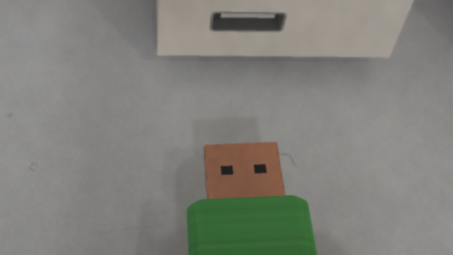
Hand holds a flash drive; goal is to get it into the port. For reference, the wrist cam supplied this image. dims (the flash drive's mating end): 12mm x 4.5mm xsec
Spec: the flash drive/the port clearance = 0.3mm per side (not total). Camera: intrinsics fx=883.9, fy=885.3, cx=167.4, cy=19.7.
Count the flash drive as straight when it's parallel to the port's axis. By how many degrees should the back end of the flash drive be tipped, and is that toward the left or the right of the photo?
2°, toward the left.
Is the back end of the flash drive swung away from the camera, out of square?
No
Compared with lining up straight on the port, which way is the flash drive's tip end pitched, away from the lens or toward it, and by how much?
Away from the lens, 13°
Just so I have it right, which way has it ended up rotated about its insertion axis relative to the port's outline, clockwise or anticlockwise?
Anticlockwise
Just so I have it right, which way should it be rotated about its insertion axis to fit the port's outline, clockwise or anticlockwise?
Clockwise
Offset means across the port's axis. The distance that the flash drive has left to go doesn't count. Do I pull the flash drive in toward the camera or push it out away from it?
Pull it in toward the camera, 2.7 mm.
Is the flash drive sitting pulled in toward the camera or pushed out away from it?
Pushed out away from the camera, 2.7 mm.
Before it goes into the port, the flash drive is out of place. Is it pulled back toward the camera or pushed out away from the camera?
Pushed out
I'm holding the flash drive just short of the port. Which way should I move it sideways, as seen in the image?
Right.
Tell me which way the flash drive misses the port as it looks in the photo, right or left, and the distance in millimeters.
Left, 2.9 millimeters
